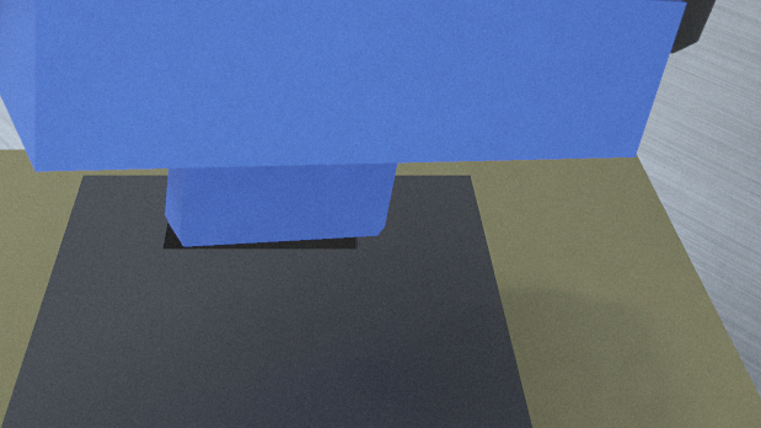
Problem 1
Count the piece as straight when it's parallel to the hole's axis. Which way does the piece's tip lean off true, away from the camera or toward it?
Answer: Toward
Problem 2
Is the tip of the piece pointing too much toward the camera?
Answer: Yes
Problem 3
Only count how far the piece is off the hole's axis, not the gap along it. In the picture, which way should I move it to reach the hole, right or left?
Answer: left
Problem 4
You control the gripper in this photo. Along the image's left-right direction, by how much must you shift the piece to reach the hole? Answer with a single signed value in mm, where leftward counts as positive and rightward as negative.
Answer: +2 mm
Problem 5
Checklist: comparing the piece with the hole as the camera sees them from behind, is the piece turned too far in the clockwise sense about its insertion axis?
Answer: No
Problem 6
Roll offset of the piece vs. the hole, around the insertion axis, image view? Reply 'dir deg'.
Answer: ccw 22
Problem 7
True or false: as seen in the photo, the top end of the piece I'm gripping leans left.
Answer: False
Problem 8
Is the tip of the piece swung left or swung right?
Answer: It's swung left.
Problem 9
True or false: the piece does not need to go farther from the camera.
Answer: False
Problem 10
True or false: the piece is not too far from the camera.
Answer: True
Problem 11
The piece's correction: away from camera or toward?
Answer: Away from the camera.
